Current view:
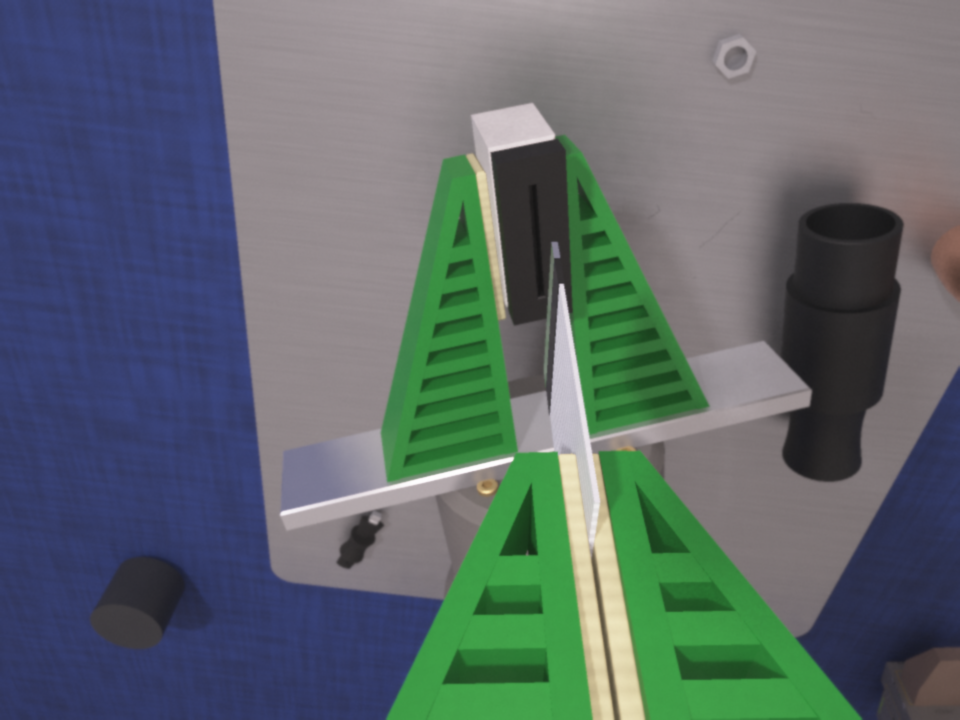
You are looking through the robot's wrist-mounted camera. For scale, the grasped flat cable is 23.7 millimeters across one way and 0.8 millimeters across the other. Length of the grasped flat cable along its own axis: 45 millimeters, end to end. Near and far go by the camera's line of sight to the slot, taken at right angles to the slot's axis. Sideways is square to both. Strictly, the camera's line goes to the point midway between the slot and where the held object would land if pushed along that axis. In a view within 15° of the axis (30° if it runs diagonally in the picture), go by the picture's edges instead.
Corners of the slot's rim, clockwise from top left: [530, 186], [536, 185], [544, 296], [538, 297]
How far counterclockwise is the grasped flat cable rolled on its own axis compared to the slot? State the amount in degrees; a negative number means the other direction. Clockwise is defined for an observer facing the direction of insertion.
-6
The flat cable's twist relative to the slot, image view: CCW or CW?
CW
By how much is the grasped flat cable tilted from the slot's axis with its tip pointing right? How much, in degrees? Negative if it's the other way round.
+11
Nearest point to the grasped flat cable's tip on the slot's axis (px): [588, 342]
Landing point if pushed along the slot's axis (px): [504, 215]
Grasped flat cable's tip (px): [550, 310]
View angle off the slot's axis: 34°
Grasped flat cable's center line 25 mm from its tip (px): [567, 433]
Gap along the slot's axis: 29.9 mm
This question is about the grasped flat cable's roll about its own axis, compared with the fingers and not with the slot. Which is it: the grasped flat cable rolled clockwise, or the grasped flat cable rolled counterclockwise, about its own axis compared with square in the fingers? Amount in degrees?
0°
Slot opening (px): [537, 244]
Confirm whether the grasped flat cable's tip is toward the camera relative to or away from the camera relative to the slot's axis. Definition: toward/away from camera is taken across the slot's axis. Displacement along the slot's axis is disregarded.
Toward
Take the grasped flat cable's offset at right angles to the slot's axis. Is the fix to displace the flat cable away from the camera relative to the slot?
Yes
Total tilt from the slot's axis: 11°
